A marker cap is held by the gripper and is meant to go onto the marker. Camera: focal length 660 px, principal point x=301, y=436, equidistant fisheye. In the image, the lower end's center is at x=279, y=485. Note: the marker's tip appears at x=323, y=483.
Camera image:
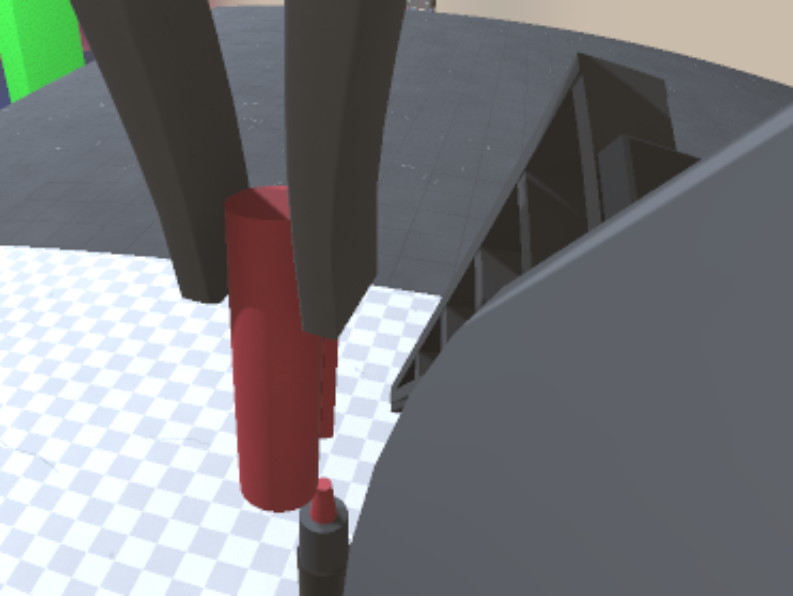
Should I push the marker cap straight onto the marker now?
No. Swing the marker cap's back end 3.0° to the left and 5.7° toward the viewer, pivoting on its lower end. Move the marker cap 9.0 mm to the right and 7.0 mm away from the viewer. Then guide it straight on.
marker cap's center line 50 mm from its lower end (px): x=276, y=245
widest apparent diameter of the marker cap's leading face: 77 px
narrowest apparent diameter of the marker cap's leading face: 54 px
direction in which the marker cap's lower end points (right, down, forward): [-0.01, 0.77, 0.64]
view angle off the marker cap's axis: 45.8°
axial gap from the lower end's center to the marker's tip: 8.6 mm
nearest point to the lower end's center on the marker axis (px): x=322, y=456
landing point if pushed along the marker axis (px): x=281, y=512
